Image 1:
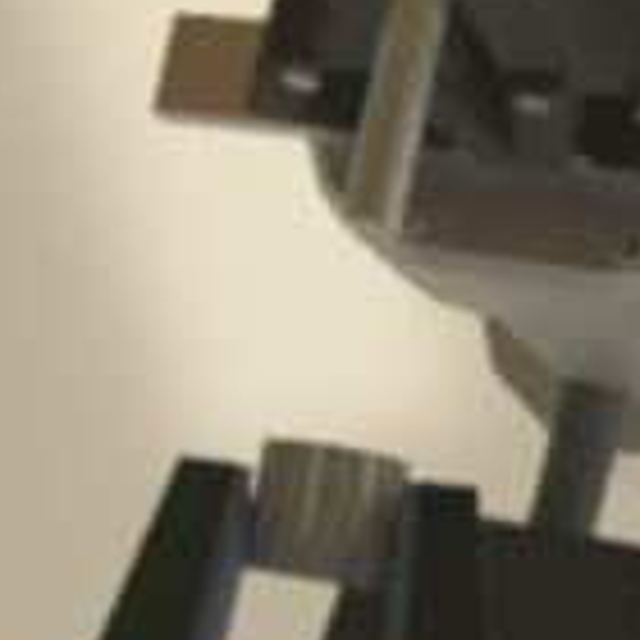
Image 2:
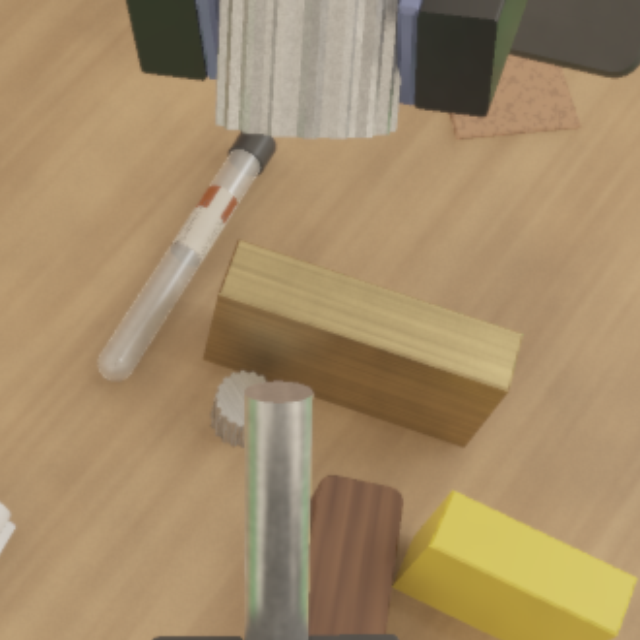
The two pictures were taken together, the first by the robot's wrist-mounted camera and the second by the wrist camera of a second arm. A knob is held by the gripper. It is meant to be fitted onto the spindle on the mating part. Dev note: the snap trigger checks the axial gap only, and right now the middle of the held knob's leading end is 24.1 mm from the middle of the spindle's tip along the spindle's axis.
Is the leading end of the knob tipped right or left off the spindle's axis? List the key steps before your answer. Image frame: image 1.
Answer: Leading end at x=336, y=451
10 mm back along its center line: x=320, y=545
If it were straight, that would be at x=316, y=544
The difference has a component of 4.7 px right
At about 9.61 px/mm, that's 4.7 / 9.61 = 0.5 mm
Its tail end leans asin(0.5 / 10) = 3° that way, so its leading end points left
=> Left
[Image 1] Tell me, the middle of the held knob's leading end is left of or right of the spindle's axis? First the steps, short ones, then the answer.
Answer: Leading end at x=336, y=451, spindle at x=369, y=229
Gap along the axis ≈ 24.1 mm
Pushed straight on, it lands at x=386, y=230
Its miss has a component of 16.9 px right
Scale that way ≈ 9.35 px/mm
Offset = 16.9 / 9.35 = 1.8 mm
=> Right
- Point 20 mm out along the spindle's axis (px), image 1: x=328, y=410
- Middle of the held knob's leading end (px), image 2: x=305, y=125
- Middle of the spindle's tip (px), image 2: x=278, y=392
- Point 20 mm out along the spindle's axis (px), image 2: x=280, y=175
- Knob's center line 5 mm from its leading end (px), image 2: x=308, y=65
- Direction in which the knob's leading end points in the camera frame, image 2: [-0.03, 0.92, 0.38]
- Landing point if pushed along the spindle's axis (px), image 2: x=300, y=390
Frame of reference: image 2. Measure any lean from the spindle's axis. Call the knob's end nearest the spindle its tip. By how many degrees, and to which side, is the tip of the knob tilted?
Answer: 3° to the left
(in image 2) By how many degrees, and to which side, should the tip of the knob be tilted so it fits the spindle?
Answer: 3° to the right
